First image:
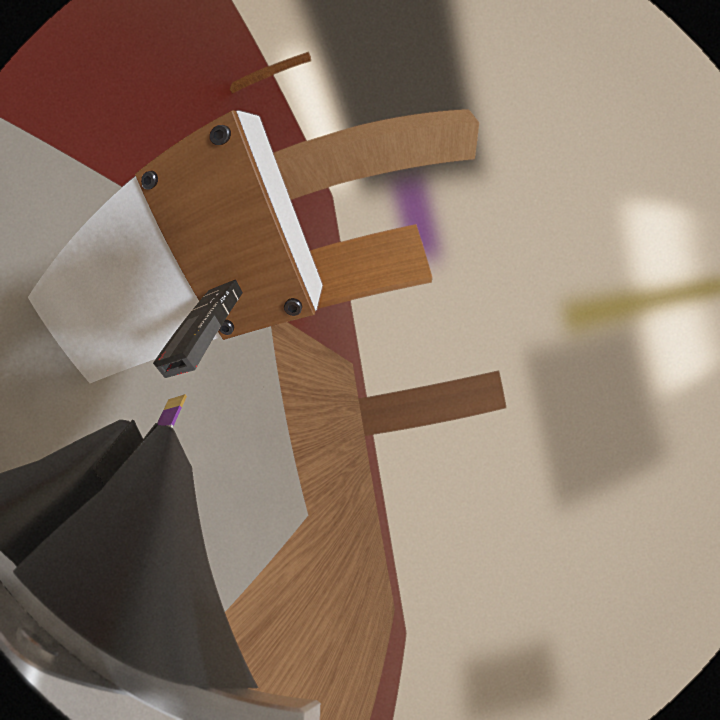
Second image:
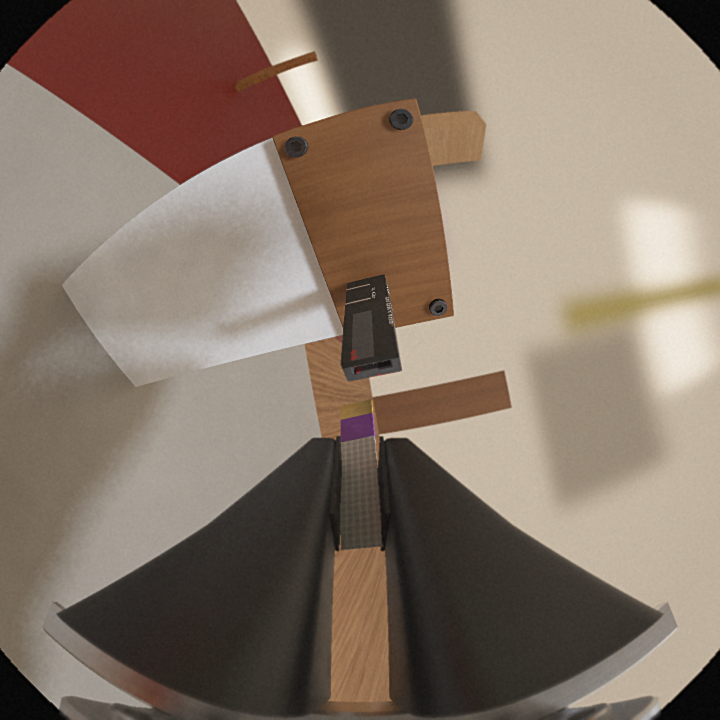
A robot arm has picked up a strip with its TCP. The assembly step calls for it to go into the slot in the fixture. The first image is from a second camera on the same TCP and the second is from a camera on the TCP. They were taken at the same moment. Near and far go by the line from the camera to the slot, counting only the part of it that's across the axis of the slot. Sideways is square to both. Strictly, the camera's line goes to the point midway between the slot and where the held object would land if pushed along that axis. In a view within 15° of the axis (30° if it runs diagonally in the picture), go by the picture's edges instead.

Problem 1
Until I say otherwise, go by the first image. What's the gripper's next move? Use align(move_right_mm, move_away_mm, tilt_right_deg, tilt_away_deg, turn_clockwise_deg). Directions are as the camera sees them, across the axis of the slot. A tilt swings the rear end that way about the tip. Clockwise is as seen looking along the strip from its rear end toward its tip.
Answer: align(-5.2, -9.6, -1, 2, 3)

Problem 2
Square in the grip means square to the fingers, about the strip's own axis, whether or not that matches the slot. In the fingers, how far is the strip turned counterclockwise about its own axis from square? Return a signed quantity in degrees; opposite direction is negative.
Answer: 18
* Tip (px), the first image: x=177, y=397
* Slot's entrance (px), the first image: x=173, y=366
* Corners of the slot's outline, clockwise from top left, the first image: x=161, y=367, x=181, y=360, x=185, y=365, x=165, y=371
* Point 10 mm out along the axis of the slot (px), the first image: x=155, y=396
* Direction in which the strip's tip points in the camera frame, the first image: [-0.03, -0.65, 0.76]
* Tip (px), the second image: x=356, y=403
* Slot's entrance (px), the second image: x=371, y=367
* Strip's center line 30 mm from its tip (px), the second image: x=361, y=532
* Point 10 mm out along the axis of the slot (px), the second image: x=373, y=404
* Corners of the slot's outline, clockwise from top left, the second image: x=352, y=368, x=390, y=360, x=391, y=366, x=354, y=373
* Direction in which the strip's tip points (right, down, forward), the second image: [-0.03, -0.65, 0.76]
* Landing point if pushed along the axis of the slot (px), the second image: x=356, y=399
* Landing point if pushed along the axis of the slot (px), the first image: x=179, y=394

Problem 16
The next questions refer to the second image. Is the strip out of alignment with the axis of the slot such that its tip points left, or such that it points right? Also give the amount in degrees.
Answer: Left, 2°

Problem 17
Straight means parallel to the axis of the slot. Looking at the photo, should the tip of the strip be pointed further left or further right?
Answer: It should be pointed further right.
